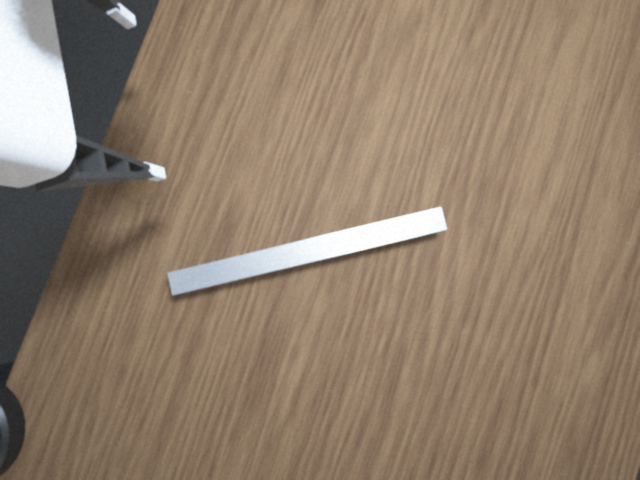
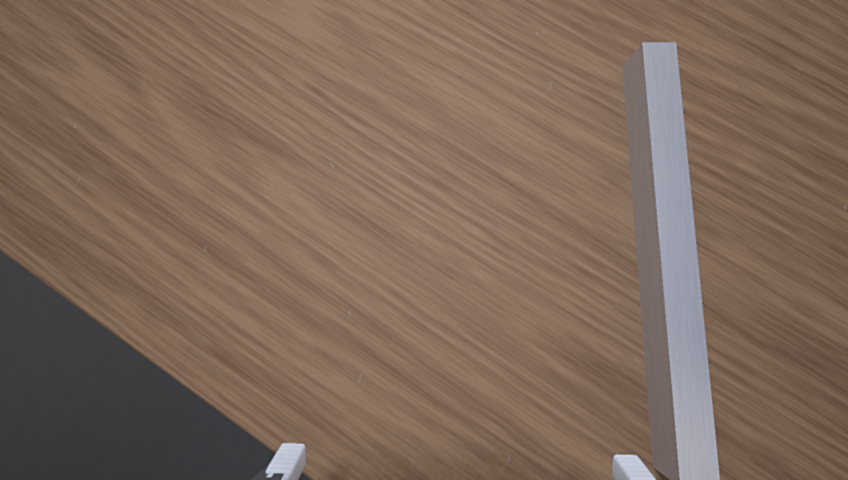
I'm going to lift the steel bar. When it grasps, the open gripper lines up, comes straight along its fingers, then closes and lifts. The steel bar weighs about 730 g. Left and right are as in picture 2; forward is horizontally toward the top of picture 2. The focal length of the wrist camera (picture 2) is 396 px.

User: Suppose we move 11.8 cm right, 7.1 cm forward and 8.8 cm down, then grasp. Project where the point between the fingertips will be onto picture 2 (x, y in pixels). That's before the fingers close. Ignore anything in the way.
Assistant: [658, 261]

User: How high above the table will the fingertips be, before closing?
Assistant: 0.3 cm

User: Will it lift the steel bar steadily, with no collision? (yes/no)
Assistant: yes
